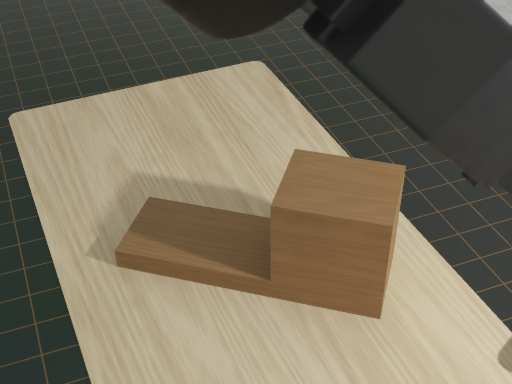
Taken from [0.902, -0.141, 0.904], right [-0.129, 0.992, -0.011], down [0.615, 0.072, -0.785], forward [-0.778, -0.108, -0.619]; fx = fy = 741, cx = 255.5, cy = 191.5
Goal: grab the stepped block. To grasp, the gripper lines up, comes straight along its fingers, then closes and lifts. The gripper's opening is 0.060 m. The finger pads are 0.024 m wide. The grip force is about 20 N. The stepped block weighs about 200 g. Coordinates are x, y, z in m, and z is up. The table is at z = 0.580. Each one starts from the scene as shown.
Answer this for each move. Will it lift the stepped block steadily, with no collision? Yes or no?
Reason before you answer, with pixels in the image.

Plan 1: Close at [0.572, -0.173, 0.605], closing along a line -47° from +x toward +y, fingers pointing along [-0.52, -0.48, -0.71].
Open fingertips: [237, 261] and [317, 221]
Their height above the table: 0.025 m
Way in: a finger hits the stepped block at [395, 215].
Answer: No

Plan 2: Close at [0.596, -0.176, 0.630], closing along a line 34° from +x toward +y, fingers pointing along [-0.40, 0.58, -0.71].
Open fingertips: [245, 203] and [296, 267]
Their height above the table: 0.050 m
Way in: clear.
The fingers overlap it by 0.011 m from their tips.
They meet a corner or a slope.
That's too steep for friction to hold.
Answer: No
